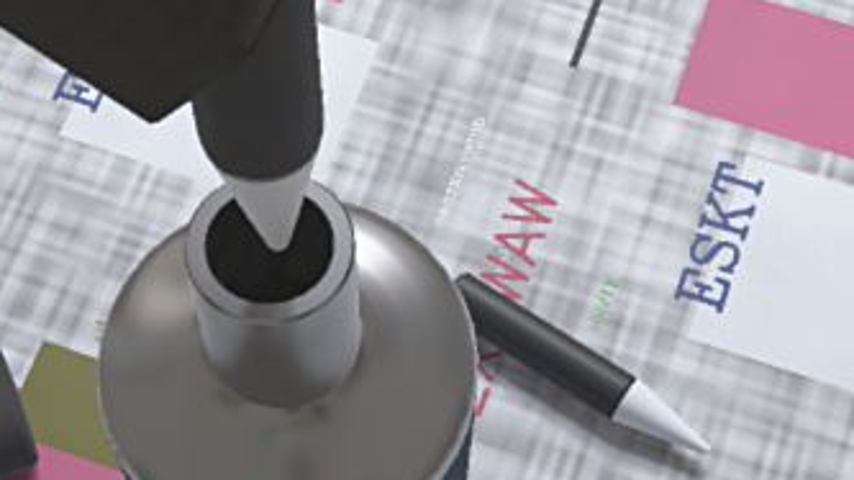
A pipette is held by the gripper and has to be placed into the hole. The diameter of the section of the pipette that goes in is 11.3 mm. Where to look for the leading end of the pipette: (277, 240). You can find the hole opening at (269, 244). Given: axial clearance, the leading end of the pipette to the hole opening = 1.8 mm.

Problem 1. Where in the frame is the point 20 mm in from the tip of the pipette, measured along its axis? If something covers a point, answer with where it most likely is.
(263, 141)

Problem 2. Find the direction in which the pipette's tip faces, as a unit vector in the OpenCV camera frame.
[0.02, 0.38, 0.93]

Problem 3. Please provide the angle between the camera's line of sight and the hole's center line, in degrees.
27

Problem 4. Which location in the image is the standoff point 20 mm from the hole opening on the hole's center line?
(255, 147)

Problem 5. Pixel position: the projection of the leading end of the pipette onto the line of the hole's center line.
(268, 236)

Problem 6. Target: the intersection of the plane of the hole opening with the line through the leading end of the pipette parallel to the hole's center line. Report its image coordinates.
(279, 248)

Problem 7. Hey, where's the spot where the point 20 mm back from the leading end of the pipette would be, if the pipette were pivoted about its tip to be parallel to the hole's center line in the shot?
(264, 141)

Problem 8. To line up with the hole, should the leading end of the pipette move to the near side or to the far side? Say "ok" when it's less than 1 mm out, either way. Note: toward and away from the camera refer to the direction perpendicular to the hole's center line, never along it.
ok

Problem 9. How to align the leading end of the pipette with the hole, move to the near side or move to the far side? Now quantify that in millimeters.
0.6 mm to the far side

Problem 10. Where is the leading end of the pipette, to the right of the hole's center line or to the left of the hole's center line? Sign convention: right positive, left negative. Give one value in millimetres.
0.9
